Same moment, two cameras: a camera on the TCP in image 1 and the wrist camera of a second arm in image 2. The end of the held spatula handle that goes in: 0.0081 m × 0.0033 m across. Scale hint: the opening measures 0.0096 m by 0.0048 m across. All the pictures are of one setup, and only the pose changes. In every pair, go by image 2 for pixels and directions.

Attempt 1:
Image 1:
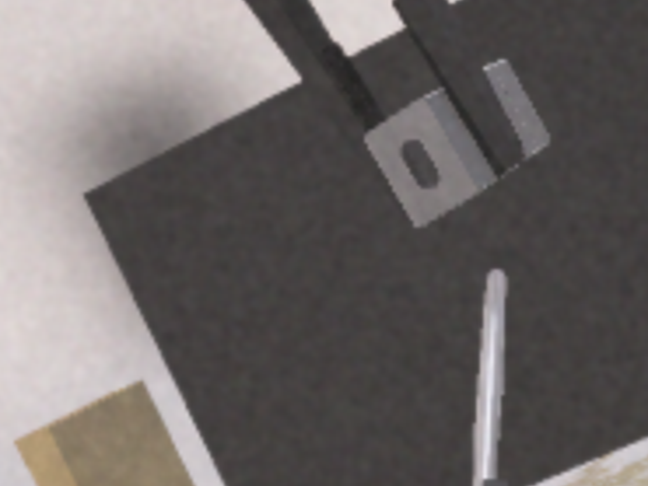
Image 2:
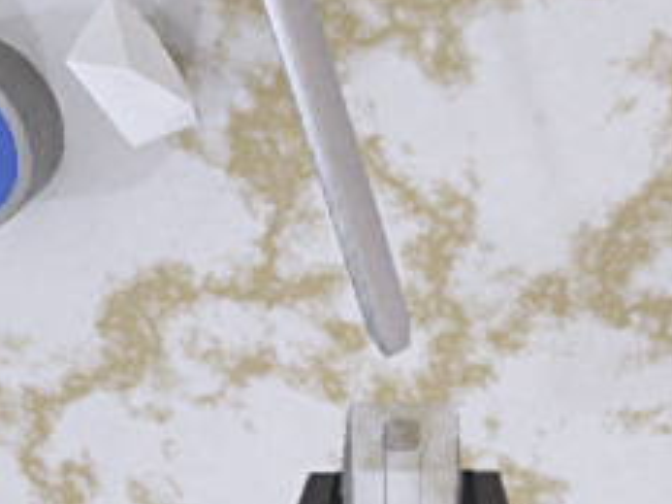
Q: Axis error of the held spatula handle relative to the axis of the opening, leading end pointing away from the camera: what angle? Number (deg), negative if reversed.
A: -9
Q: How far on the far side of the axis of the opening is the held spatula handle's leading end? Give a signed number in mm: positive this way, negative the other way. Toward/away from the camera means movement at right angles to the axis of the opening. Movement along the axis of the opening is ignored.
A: 26
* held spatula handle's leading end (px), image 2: x=397, y=351

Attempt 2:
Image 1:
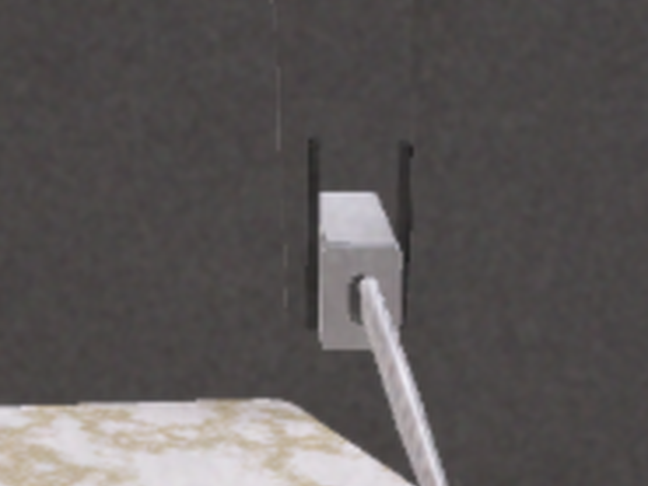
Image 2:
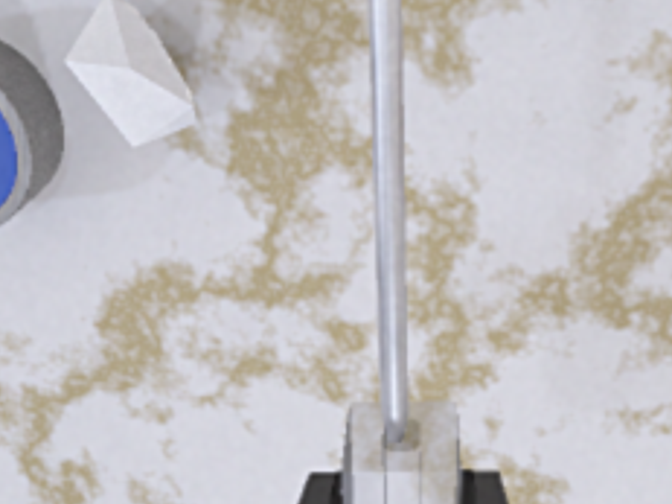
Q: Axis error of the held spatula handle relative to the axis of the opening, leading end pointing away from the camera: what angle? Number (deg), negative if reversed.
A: 1
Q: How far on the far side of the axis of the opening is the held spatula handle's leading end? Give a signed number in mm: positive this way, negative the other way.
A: -2
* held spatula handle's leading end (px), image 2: x=394, y=433

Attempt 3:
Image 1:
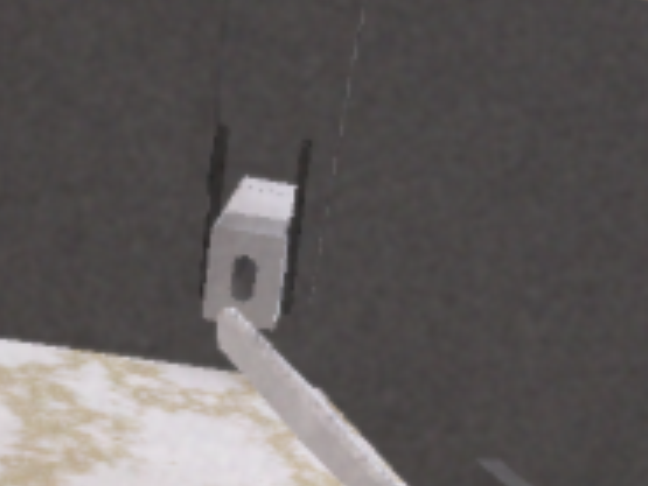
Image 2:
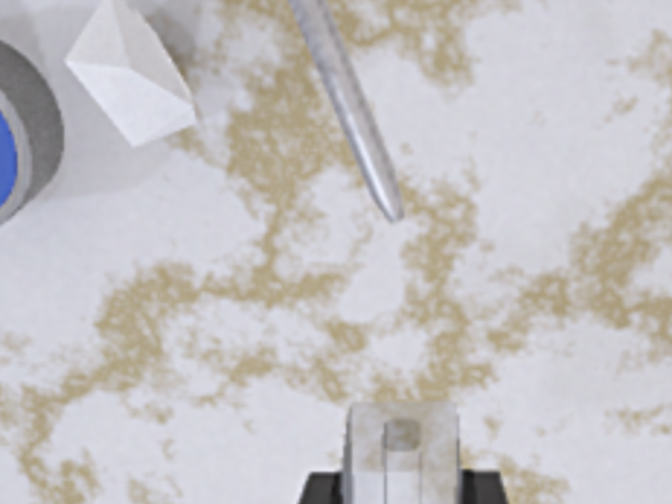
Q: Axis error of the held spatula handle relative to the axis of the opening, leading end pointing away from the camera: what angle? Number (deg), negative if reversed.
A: 6
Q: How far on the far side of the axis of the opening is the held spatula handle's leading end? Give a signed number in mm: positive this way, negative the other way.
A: 0
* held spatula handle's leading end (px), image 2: x=396, y=214

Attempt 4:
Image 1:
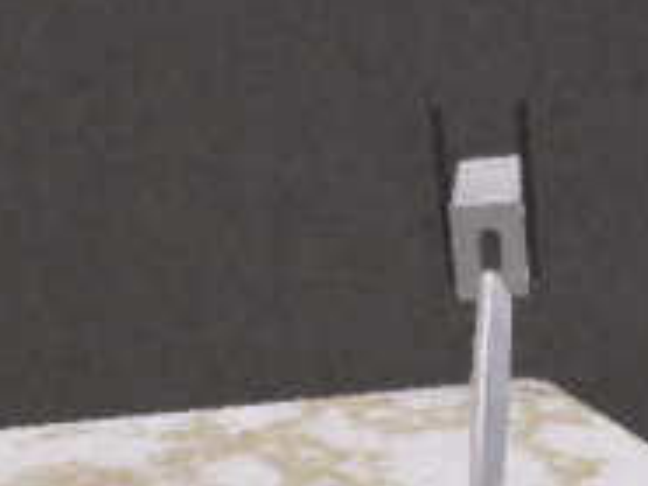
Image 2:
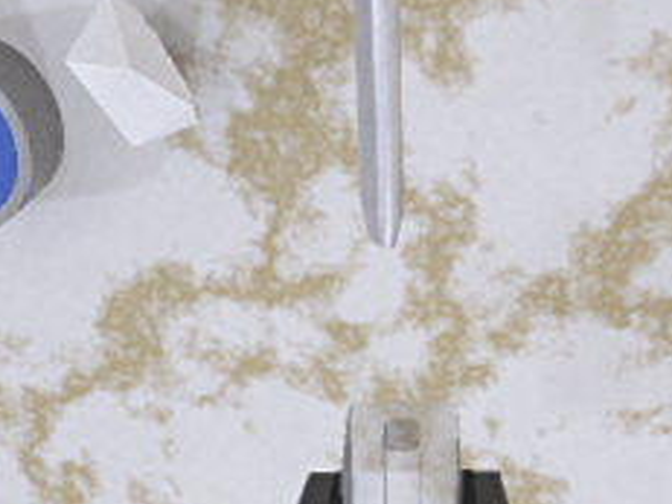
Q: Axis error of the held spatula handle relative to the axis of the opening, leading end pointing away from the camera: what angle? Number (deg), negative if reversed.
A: 0
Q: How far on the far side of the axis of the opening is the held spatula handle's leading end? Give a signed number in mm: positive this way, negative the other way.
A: 0
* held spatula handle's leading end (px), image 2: x=382, y=242

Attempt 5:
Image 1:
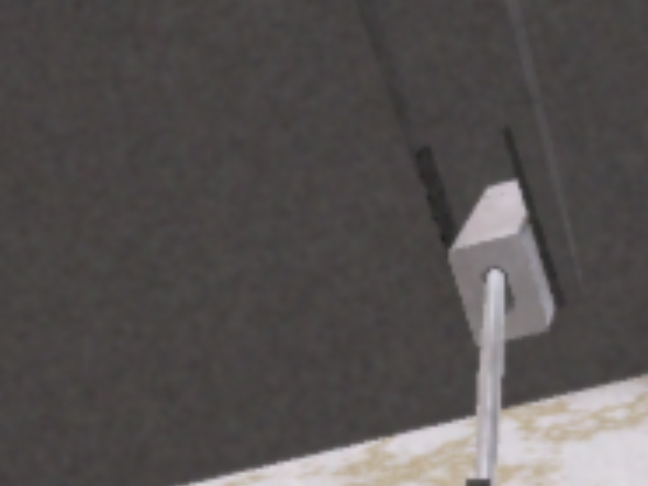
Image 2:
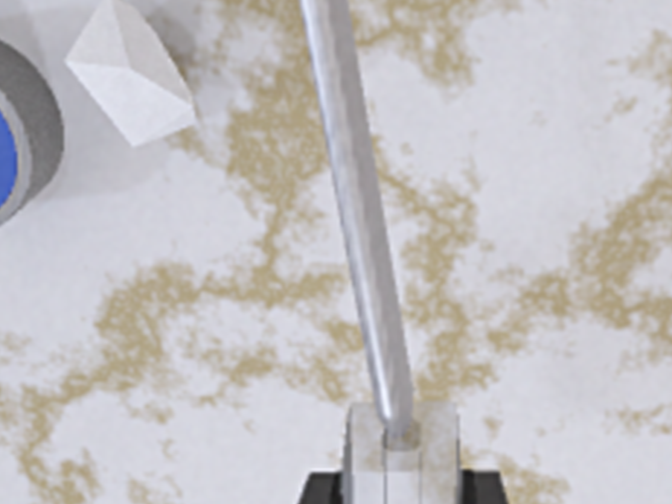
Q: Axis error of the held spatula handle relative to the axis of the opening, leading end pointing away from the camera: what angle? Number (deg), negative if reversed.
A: 0
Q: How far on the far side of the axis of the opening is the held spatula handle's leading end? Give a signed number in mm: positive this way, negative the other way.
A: -2
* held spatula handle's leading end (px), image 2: x=400, y=429
